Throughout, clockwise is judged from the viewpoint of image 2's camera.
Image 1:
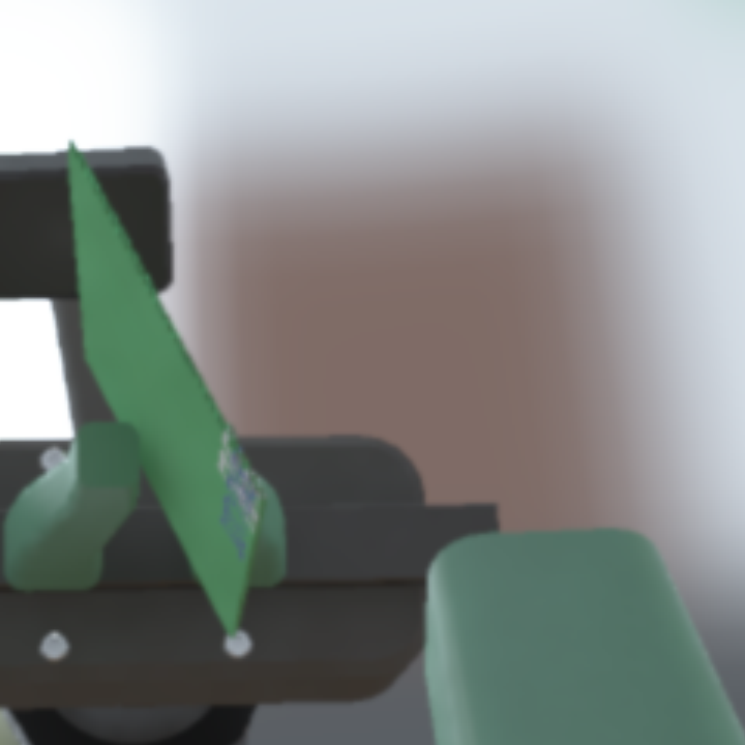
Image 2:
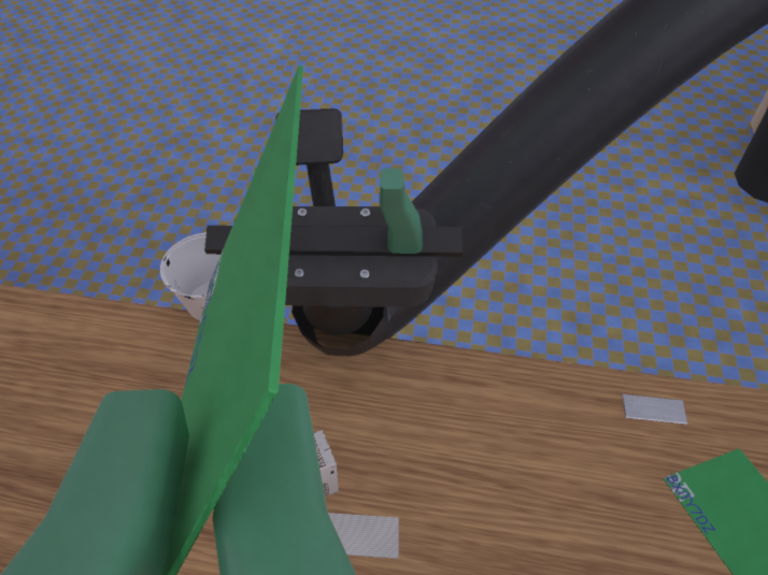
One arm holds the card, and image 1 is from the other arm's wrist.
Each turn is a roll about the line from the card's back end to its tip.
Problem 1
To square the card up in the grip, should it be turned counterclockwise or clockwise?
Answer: Counterclockwise
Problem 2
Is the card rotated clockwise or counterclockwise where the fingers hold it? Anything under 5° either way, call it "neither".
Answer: Clockwise
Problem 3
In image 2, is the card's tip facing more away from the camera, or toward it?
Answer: Away
